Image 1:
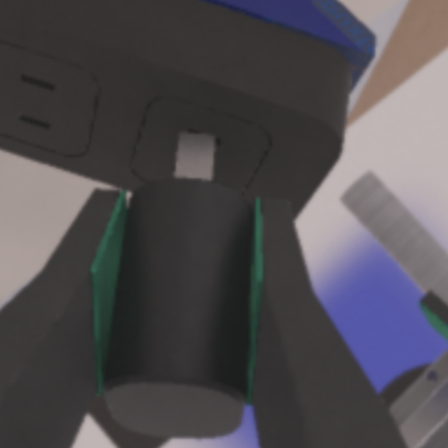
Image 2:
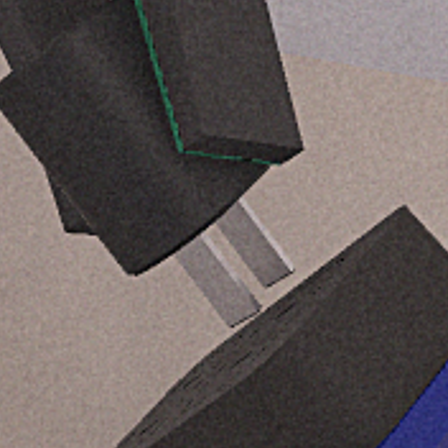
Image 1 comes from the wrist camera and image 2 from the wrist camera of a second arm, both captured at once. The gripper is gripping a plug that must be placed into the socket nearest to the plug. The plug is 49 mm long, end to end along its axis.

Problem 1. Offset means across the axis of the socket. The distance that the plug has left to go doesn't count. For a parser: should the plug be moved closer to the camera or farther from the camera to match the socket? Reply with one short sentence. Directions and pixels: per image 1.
It should be moved farther from the camera.
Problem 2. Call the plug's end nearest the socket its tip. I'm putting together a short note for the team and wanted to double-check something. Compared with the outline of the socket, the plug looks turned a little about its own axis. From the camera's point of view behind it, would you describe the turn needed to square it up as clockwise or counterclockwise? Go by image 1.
Clockwise
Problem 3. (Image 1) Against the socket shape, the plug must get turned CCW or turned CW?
CW
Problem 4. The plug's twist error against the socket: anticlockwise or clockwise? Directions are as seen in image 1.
The twist error is anticlockwise.
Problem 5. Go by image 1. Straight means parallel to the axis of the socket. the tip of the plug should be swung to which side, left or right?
right
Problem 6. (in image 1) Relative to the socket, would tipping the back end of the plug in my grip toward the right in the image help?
No
